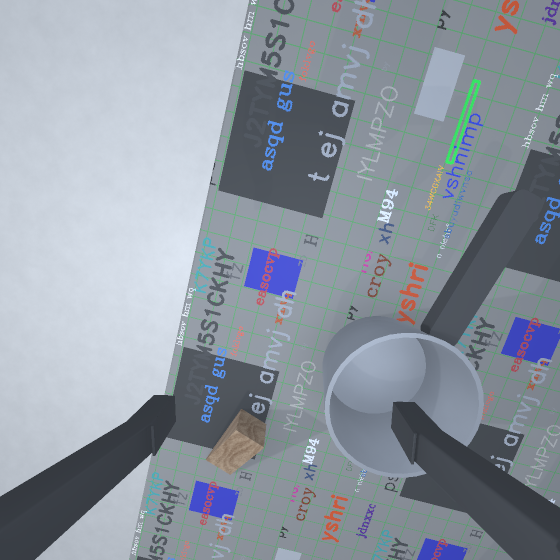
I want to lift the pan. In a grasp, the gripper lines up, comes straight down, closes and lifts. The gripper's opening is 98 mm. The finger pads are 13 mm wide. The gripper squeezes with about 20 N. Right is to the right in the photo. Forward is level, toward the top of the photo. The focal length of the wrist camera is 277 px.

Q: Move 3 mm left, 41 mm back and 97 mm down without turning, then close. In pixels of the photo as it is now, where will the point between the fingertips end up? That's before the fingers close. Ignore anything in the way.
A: [280, 383]

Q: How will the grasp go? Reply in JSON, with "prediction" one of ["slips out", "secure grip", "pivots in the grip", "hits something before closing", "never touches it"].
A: {"prediction": "secure grip"}

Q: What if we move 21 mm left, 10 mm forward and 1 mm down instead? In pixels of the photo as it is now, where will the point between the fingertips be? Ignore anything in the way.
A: [237, 388]

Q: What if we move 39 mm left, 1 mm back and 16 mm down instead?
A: [207, 393]

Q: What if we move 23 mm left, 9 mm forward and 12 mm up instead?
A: [226, 410]

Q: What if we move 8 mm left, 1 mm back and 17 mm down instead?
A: [266, 391]

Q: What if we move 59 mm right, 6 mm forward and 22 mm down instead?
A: [395, 377]

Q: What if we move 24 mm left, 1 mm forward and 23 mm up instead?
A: [218, 446]

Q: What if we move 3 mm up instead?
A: [282, 415]

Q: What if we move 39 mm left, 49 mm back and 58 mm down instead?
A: [226, 424]
